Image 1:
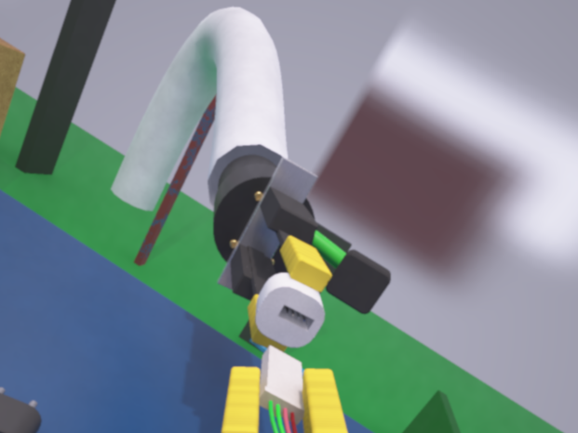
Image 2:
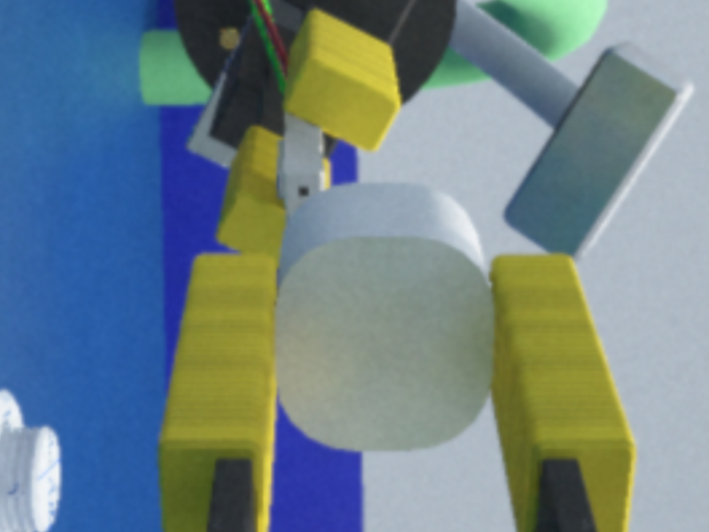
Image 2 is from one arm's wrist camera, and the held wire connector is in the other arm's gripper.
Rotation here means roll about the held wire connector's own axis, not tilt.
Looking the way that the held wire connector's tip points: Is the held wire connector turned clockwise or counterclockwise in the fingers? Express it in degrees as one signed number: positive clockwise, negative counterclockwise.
30

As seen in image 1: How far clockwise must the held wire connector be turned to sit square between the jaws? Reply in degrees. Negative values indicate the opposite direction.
-30

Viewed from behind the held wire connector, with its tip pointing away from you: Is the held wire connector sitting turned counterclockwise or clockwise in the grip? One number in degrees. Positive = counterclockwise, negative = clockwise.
-30

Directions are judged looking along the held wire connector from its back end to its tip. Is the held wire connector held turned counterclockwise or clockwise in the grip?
clockwise

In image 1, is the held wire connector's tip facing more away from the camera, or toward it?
away
